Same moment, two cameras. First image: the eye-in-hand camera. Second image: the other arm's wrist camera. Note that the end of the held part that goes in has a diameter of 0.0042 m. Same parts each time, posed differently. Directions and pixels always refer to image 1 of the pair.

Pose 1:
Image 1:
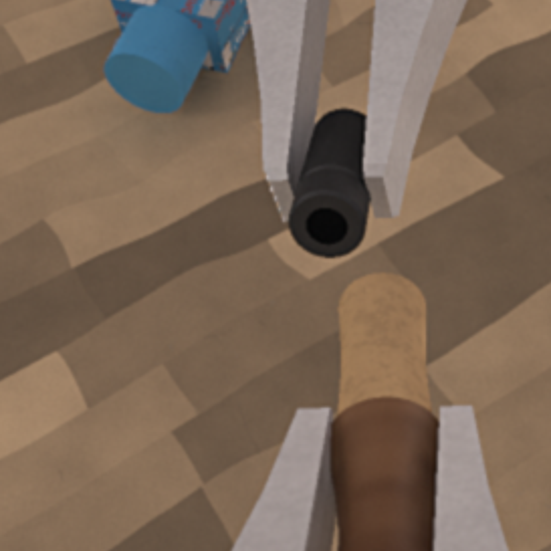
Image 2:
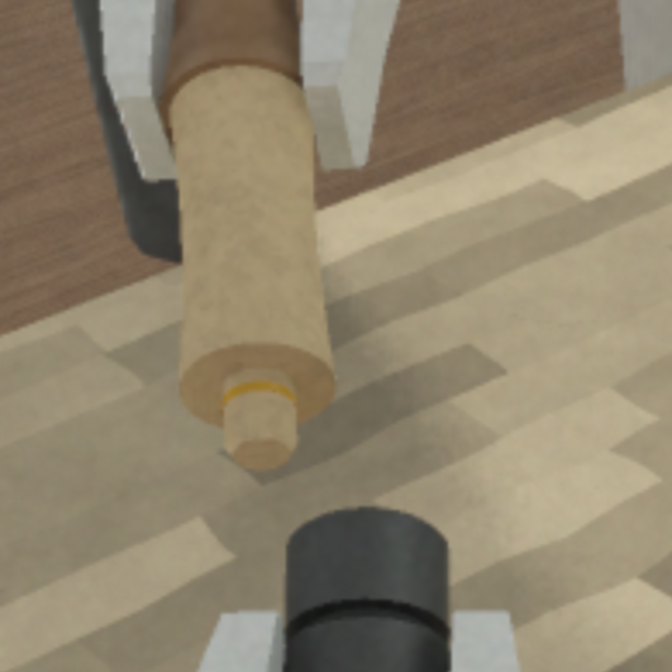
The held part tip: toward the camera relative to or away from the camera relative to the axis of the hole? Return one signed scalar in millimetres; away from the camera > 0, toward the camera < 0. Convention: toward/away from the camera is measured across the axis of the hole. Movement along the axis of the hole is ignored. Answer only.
1.4
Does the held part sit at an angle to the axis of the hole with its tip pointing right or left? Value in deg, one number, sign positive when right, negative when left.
-5
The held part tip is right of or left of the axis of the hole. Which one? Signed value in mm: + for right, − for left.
7.1
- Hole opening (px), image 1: (326, 226)
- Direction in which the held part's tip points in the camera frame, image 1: [-0.10, -0.58, 0.81]

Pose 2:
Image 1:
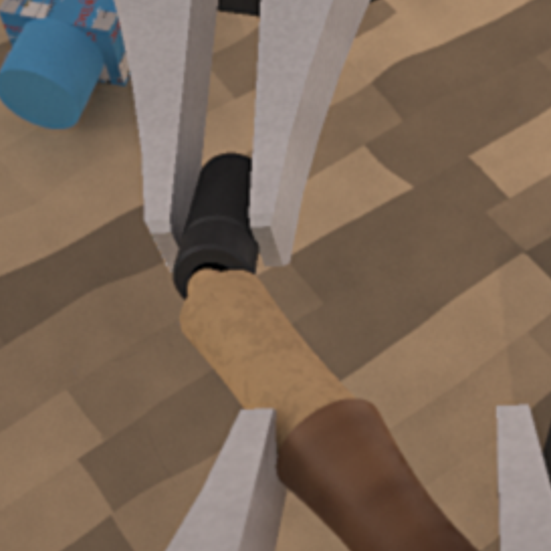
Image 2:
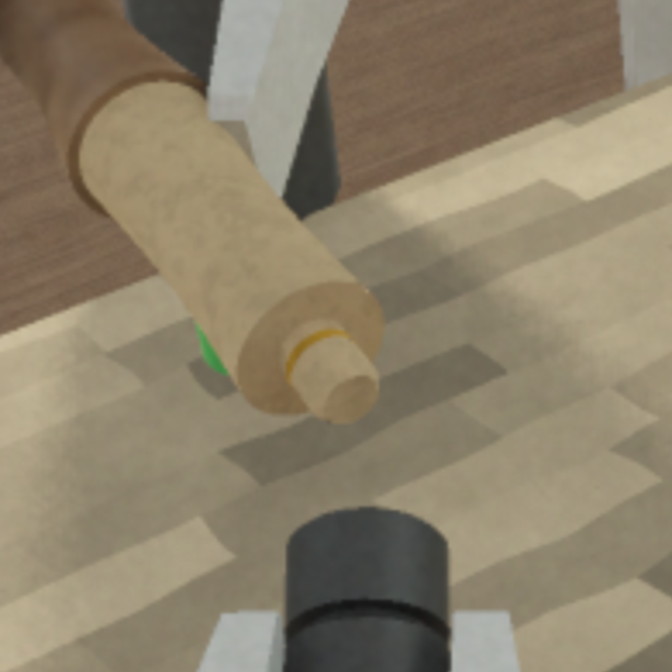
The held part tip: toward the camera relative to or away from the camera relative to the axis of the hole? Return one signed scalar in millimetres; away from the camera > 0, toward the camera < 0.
-3.9
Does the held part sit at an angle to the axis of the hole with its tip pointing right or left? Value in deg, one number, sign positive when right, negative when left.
-32
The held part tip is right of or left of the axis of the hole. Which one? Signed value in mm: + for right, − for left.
-0.9
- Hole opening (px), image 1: (212, 280)
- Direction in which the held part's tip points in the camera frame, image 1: [-0.58, -0.58, 0.56]

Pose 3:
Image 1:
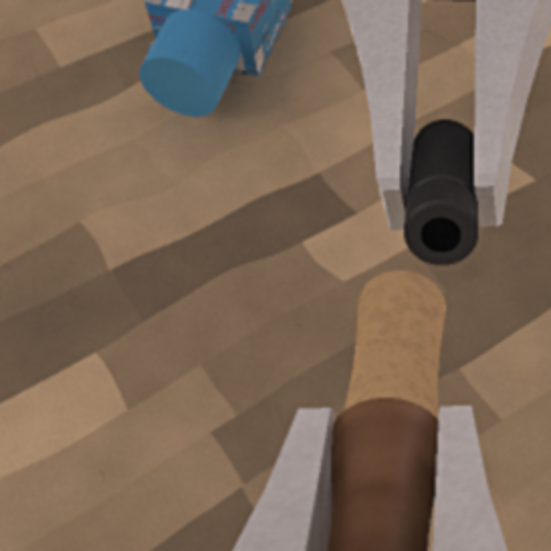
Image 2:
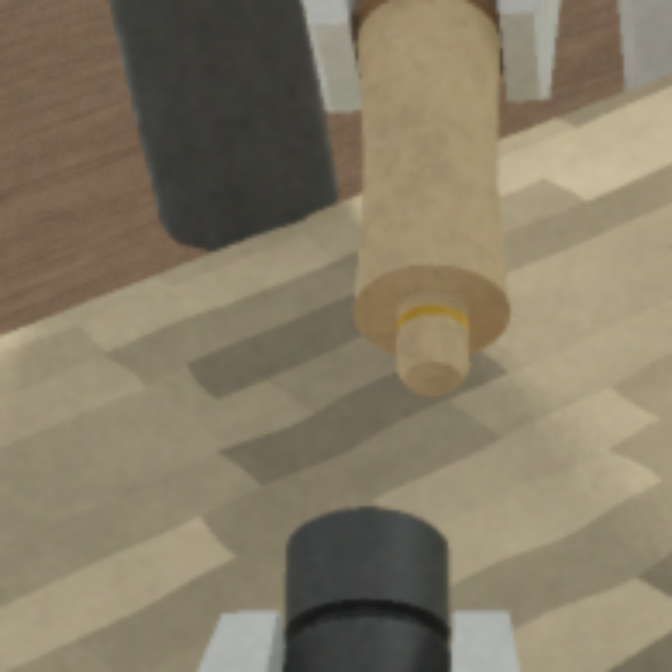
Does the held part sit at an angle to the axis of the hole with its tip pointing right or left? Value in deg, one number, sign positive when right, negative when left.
0
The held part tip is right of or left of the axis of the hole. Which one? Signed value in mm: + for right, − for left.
-3.7
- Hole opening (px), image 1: (441, 235)
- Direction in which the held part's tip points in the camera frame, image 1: [-0.02, -0.59, 0.81]

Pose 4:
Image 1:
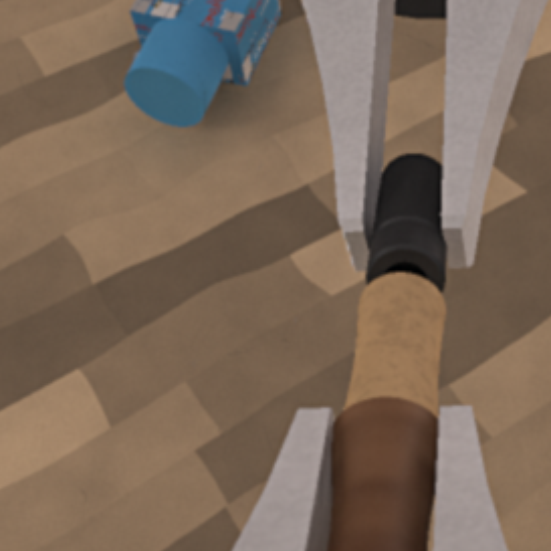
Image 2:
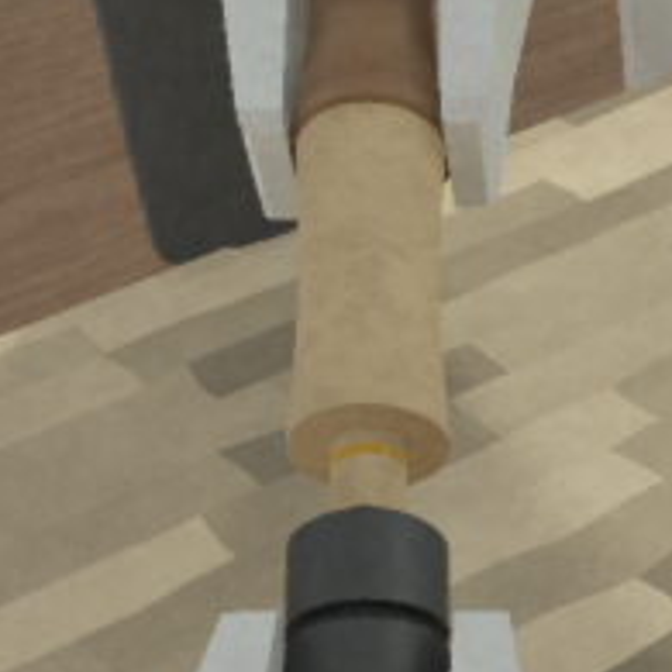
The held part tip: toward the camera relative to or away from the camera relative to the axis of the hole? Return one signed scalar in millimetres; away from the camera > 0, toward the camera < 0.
-0.1
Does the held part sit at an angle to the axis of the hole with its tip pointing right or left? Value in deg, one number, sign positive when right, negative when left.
0
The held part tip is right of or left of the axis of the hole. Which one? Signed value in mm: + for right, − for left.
0.0
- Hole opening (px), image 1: (405, 280)
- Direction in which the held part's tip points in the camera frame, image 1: [-0.02, -0.58, 0.82]
